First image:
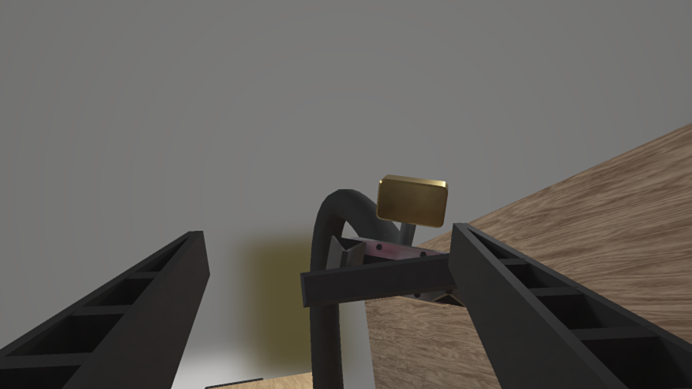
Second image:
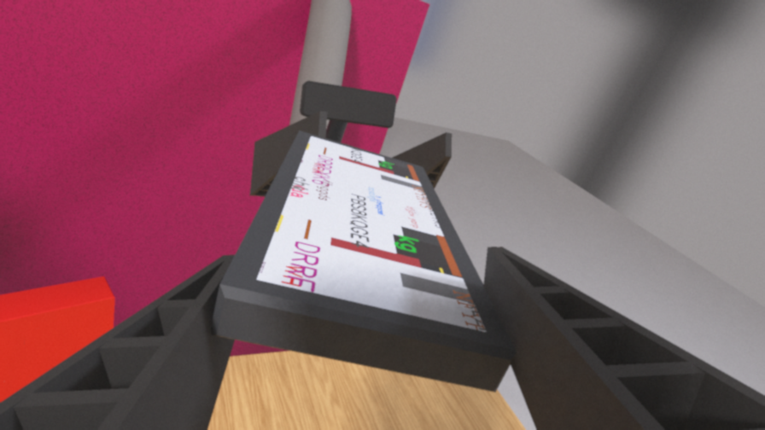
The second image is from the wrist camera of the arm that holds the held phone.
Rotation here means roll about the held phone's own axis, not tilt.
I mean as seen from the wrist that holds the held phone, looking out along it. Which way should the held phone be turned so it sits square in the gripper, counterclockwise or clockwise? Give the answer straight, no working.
Counterclockwise
